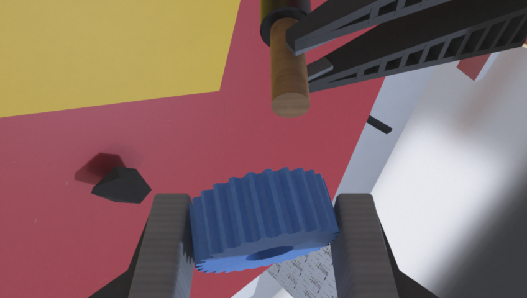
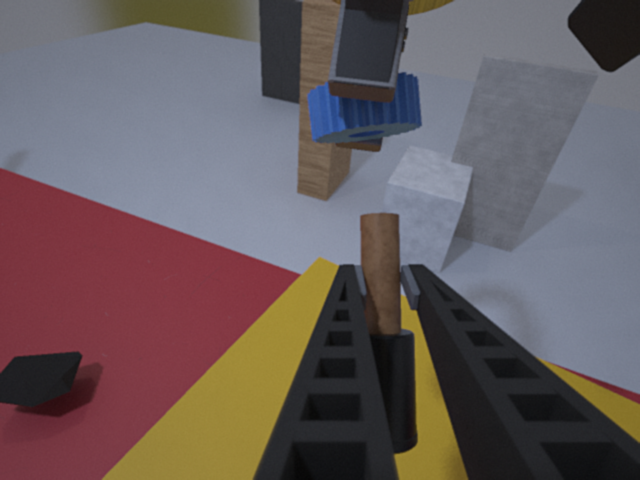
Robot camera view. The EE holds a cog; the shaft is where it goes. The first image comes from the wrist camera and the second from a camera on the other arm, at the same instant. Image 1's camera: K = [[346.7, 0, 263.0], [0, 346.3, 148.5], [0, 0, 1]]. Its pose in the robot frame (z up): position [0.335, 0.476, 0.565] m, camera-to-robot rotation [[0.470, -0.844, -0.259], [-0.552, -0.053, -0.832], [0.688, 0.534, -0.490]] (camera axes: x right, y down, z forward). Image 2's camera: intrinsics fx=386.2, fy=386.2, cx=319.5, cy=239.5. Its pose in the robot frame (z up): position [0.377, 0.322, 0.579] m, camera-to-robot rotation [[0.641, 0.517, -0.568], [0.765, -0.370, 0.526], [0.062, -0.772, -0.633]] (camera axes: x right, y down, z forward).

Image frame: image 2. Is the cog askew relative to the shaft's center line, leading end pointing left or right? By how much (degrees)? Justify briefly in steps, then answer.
Leading end at [366, 134]
10 mm back along its center line: [362, 100]
If it were straight, that would be at [365, 102]
The difference has a component of 2.8 px left
At about 3.3 px/mm, that's 2.8 / 3.3 = 0.8 mm
Its rear end leans asin(0.8 / 10) = 5° that way, so its leading end points right
=> 5° right
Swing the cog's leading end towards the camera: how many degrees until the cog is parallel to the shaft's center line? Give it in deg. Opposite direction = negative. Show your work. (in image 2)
Leading end at [366, 134]
10 mm back along its center line: [362, 100]
If it were straight, that would be at [365, 102]
The difference has a component of 3.2 px closer to the camera
At about 1.44 px/mm, that's 3.2 / 1.44 = 2.2 mm
Its rear end leans asin(2.2 / 10) = 13° that way, so its leading end points farther from the camera
=> 13
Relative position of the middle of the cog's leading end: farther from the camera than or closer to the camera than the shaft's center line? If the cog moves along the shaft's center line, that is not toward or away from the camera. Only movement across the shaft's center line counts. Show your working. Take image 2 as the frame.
Image 2: leading end at [366, 134], shaft at [379, 215]
Image 1: leading end at [257, 198], shaft at [290, 105]
Let g be the gap along the axis, d the offset away from image 2's camera, and s the offset to the right in image 2
s ≈ -3.5 mm
In image 2 it looks 25.0 mm out along the axis: 0.99 g - 0.15 d = 25.0
In image 1 it looks -9.1 mm across the axis (right is positive): -0.99 d + 0.16 s = -9.1
Solving: g = 26.6 mm, d = 8.6 mm
=> farther
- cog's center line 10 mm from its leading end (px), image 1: [266, 239]
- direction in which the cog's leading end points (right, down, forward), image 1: [-0.21, -0.87, 0.45]
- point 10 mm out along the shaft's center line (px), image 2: [379, 180]
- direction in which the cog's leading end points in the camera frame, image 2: [0.12, 0.99, 0.12]
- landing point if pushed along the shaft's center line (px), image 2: [367, 220]
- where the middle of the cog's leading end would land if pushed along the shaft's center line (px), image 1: [258, 112]
